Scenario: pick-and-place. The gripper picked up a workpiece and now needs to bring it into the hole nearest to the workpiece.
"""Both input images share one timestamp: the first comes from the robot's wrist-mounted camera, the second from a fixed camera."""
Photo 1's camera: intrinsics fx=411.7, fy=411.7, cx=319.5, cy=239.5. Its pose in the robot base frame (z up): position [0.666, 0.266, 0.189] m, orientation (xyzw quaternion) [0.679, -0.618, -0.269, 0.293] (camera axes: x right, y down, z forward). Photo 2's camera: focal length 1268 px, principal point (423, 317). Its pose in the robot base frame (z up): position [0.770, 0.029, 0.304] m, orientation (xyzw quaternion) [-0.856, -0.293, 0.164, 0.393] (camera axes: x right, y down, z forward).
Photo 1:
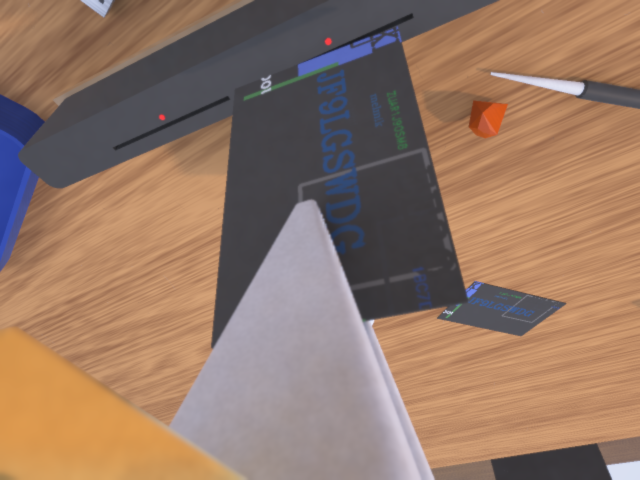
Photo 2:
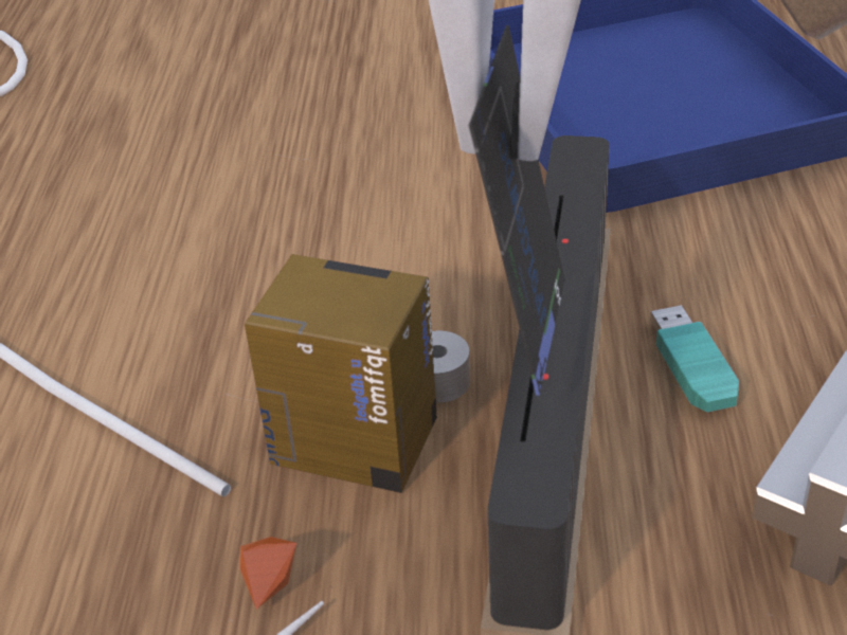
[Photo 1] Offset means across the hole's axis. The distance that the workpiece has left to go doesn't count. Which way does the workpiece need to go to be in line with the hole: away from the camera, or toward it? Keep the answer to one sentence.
It needs to go away from the camera.

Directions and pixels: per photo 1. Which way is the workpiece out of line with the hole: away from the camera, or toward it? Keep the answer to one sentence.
It is out of line toward the camera.

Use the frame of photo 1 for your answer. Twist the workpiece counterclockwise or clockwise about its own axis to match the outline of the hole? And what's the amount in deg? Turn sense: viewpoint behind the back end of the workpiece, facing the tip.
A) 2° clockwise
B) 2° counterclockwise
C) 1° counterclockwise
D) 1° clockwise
B

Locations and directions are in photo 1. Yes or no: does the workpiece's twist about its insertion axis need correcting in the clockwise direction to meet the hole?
No

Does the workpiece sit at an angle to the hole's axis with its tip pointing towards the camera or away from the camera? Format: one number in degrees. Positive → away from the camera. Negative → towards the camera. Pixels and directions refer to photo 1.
-11

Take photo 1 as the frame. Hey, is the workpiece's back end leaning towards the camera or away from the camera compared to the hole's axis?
away

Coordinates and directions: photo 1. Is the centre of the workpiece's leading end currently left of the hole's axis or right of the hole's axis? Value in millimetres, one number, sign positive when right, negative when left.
-6.6

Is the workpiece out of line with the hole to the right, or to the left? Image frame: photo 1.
left
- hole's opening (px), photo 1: (332, 51)
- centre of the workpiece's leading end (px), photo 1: (311, 60)
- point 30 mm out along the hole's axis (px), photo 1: (334, 95)
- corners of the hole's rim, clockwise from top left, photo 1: (261, 80), (410, 13), (411, 18), (263, 84)
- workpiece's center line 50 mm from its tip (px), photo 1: (319, 186)
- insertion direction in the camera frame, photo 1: [0.00, -0.73, 0.68]
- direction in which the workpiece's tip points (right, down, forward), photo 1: [-0.05, -0.85, 0.53]
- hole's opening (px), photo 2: (533, 376)
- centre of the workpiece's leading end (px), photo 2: (551, 335)
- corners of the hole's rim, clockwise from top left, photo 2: (539, 318), (544, 319), (525, 440), (520, 439)
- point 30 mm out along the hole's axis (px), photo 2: (533, 297)
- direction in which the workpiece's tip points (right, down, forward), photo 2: [0.24, 0.79, 0.57]
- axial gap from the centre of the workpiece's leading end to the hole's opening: 12.2 mm
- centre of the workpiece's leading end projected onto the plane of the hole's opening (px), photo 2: (550, 365)
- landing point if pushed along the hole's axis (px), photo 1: (312, 44)
